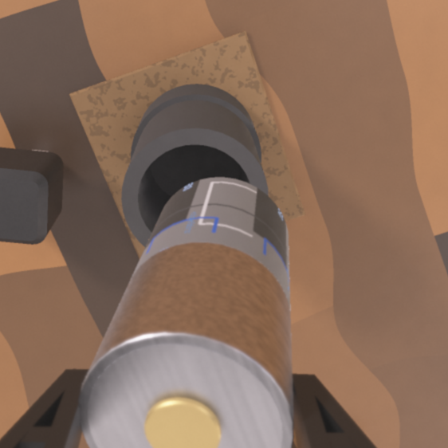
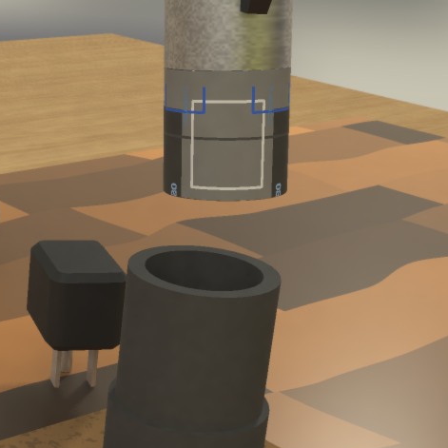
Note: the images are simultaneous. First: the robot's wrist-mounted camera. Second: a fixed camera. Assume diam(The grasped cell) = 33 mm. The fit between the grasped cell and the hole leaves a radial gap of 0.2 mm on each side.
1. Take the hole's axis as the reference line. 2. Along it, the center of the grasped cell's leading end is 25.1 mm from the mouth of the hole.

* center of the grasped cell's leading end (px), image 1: (222, 238)
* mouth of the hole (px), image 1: (195, 199)
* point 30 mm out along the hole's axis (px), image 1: (193, 244)
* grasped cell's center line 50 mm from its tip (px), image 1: (193, 376)
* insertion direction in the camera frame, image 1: [0.00, -0.28, 0.96]
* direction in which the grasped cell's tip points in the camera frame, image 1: [0.13, -0.32, 0.94]
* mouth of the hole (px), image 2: (204, 269)
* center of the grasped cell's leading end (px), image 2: (224, 191)
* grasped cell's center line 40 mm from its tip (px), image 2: (227, 40)
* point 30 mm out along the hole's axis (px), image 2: (216, 166)
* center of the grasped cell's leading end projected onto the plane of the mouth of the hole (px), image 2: (213, 278)
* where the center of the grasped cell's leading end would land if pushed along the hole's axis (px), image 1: (219, 201)
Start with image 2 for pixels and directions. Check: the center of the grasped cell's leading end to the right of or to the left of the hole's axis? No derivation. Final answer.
right
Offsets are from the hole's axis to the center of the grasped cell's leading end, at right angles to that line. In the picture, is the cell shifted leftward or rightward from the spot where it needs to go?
It's shifted rightward.
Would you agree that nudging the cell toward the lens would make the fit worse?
Yes
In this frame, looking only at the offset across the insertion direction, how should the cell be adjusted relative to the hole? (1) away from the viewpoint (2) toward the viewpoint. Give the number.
1
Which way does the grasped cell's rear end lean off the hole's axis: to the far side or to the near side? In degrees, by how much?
far side, 5°
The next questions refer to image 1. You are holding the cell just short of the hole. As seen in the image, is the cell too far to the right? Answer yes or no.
Yes
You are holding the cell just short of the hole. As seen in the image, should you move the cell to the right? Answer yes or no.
No
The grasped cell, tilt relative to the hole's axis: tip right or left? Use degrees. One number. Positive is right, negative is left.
8
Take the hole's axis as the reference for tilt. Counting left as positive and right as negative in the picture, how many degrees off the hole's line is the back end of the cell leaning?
8°
